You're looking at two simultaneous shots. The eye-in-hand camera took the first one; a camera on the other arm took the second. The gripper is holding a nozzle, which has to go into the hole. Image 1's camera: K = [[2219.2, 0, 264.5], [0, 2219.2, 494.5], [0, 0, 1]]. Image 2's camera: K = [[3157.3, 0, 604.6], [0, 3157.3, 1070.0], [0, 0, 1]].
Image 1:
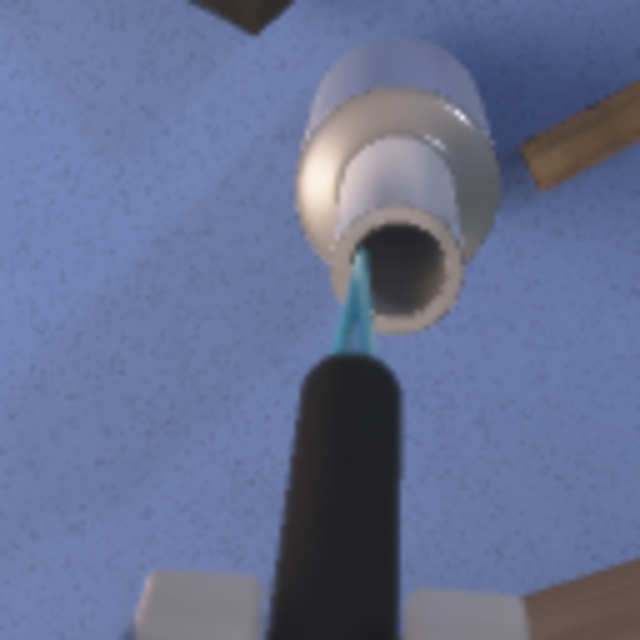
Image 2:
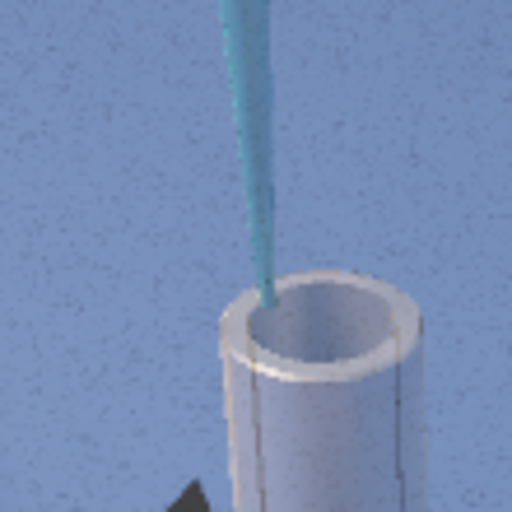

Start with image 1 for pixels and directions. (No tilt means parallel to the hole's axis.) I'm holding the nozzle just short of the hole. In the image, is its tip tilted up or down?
Up
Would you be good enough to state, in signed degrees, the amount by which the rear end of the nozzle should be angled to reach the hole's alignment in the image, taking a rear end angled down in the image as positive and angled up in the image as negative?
-4°
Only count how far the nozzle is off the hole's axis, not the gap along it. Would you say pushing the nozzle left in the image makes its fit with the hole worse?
Yes
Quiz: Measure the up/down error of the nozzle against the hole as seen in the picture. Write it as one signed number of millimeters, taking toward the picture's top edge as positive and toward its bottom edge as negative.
+2.1 mm
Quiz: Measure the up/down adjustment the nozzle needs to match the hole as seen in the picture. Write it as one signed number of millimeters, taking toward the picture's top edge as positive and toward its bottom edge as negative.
-2.1 mm
